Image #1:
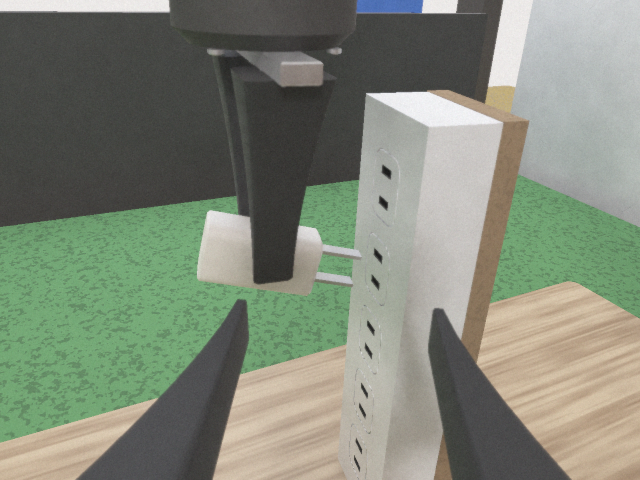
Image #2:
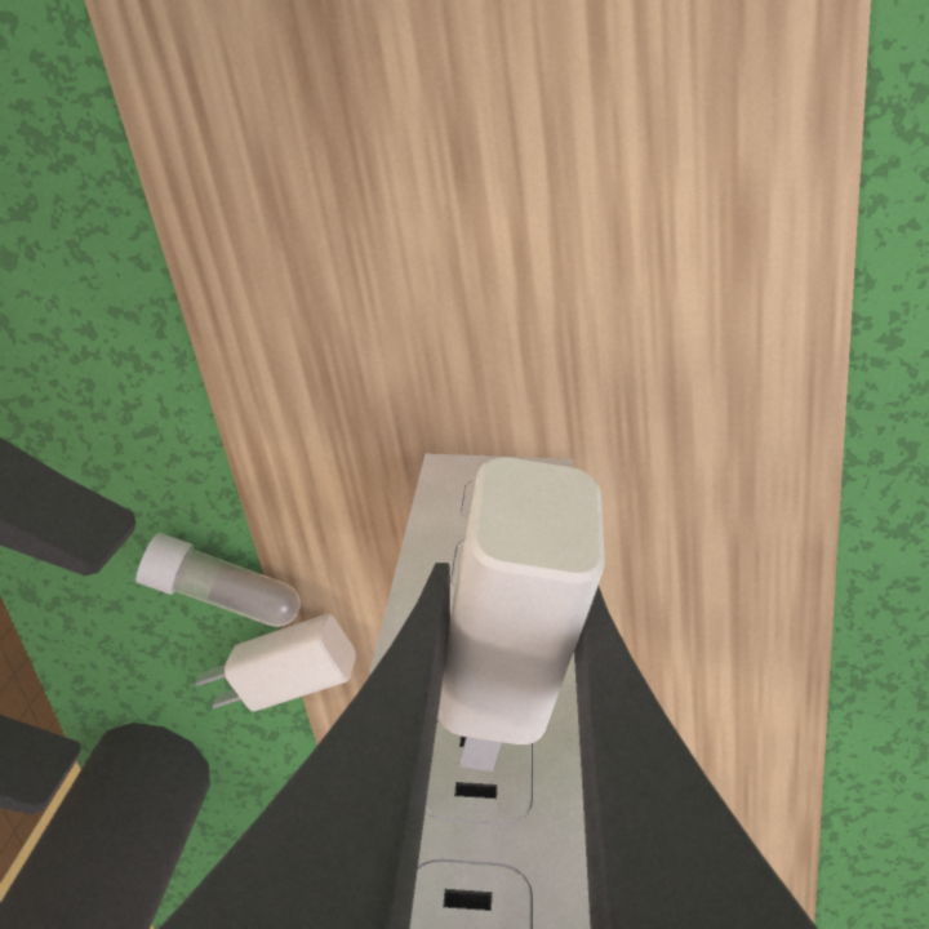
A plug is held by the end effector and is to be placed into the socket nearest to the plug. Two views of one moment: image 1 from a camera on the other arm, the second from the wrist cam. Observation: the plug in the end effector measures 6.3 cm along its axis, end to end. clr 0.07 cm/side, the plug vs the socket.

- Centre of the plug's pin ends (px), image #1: (356, 268)
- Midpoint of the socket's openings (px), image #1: (376, 269)
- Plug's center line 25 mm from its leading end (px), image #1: (297, 259)
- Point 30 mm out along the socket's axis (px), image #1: (307, 278)
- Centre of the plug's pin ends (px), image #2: (478, 737)
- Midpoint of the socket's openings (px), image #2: (477, 765)
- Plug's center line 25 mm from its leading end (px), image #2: (499, 662)
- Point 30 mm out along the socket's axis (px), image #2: (479, 650)
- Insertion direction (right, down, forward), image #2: [0.00, 0.89, 0.46]
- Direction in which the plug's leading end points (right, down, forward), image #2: [-0.13, 0.75, 0.65]
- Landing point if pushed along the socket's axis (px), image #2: (478, 770)
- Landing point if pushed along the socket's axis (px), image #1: (376, 266)
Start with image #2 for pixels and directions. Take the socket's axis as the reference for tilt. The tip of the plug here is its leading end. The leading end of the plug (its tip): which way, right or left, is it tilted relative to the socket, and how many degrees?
Left, 8°
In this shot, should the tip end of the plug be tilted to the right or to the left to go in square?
It should be tilted to the right.
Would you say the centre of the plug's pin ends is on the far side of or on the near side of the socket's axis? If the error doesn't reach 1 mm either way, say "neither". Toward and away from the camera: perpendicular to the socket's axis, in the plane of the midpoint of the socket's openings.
Near side
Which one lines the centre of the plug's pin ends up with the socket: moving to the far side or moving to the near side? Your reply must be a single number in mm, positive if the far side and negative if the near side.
1
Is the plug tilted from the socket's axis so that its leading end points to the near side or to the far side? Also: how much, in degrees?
Far side, 13°
